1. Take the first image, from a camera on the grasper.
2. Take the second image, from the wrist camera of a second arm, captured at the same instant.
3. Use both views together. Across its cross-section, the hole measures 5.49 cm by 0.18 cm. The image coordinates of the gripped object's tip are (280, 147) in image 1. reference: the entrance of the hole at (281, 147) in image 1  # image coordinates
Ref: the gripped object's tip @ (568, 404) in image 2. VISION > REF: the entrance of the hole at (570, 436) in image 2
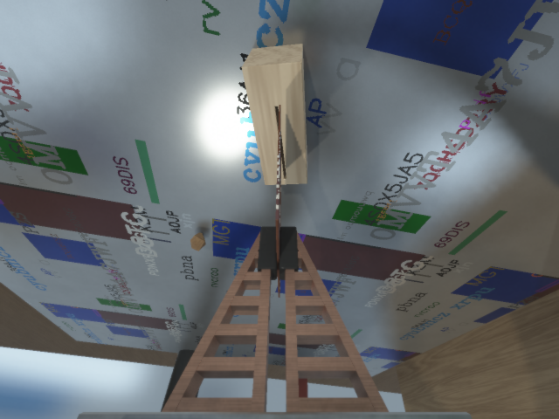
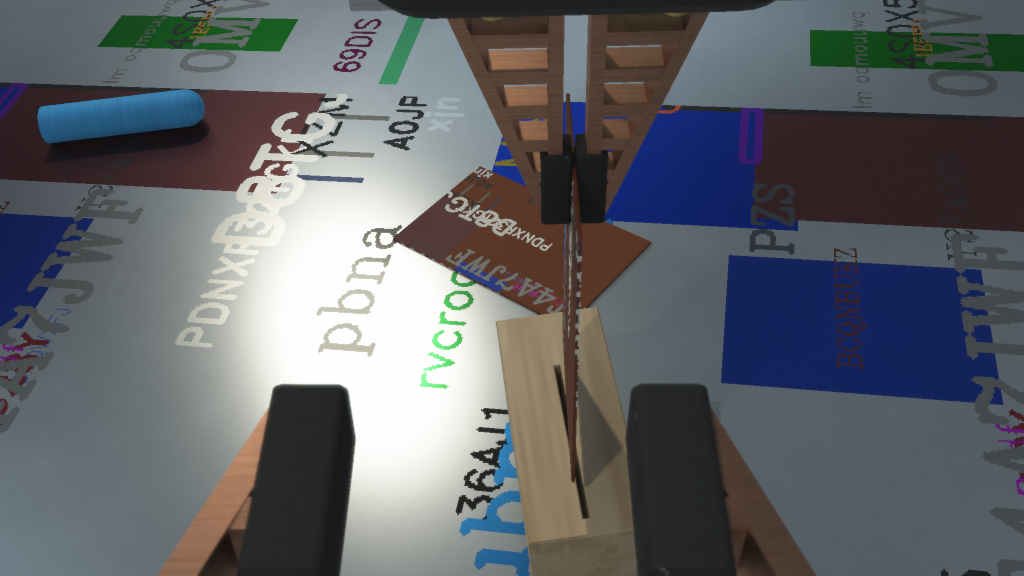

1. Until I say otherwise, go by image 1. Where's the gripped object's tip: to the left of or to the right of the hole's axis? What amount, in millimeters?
0.7 mm left
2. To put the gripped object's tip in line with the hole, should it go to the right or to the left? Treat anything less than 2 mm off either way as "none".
none
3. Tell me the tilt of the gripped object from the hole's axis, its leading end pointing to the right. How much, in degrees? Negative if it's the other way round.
-3.6
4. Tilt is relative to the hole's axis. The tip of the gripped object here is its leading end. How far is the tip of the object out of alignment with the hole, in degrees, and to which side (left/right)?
3.6 degrees, left
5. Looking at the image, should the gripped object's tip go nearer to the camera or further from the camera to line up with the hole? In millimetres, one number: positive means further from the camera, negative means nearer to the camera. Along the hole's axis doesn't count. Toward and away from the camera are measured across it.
4.9
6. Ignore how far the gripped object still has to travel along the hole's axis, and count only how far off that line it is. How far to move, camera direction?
4.9 mm away from the camera.
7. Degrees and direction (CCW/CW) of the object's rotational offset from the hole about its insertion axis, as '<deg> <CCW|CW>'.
5.8 CW
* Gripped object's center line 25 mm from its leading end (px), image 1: (279, 171)
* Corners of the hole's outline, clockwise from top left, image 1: (275, 107), (278, 107), (286, 178), (284, 178)
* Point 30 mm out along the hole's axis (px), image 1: (277, 174)
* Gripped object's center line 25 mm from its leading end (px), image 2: (569, 343)
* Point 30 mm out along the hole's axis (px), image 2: (565, 366)
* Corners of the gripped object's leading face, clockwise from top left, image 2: (562, 338), (565, 338), (574, 478), (571, 478)
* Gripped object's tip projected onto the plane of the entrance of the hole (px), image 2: (569, 423)
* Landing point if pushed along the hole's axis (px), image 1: (281, 140)
